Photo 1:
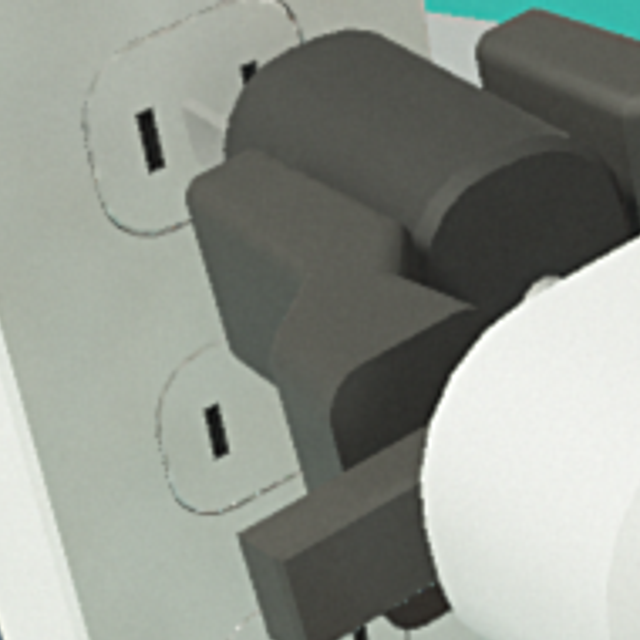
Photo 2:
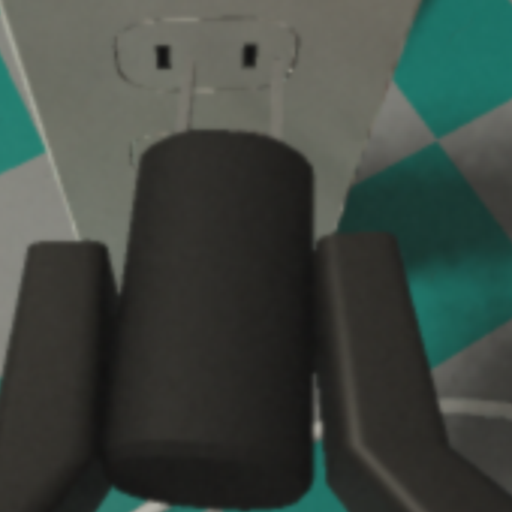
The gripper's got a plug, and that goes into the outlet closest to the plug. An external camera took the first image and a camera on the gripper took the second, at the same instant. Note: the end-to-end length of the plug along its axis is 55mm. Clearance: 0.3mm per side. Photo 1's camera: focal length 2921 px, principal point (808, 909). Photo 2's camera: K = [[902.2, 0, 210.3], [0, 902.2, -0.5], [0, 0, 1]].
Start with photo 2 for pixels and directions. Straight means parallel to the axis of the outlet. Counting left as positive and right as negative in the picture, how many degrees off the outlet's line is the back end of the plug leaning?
5°
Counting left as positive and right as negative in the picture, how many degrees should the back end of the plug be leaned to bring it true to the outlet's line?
-5°
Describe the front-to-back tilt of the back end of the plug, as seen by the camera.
Leaning toward the camera
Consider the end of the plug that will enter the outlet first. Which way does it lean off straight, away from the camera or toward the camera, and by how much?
Away from the camera, 7°
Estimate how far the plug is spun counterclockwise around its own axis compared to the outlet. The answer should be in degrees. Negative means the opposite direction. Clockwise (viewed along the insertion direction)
1
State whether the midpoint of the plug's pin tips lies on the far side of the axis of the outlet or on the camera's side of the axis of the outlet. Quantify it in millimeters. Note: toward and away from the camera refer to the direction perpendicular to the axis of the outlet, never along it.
Camera's side, 0.5 mm
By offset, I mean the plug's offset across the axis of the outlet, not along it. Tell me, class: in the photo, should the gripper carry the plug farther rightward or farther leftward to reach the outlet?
It should carry it farther leftward.
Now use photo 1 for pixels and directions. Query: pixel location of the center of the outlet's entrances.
(202, 116)
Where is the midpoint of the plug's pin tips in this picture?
(246, 105)
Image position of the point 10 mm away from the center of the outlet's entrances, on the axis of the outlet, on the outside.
(259, 152)
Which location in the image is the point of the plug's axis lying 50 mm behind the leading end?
(503, 260)
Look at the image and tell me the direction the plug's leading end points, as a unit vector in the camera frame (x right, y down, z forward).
[-0.59, -0.46, 0.66]
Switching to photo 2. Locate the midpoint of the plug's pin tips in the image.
(233, 68)
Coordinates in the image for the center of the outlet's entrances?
(206, 56)
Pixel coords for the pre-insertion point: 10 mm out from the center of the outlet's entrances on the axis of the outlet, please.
(207, 118)
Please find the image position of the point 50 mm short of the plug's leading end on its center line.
(207, 437)
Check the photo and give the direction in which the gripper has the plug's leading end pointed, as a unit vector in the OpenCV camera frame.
[0.07, -0.76, 0.65]
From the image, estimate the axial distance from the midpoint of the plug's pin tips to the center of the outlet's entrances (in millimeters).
2.4 mm
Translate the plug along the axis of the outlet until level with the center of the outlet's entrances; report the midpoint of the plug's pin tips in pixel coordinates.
(233, 54)
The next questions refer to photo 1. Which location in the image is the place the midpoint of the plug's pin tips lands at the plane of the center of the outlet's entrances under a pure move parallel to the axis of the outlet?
(233, 96)
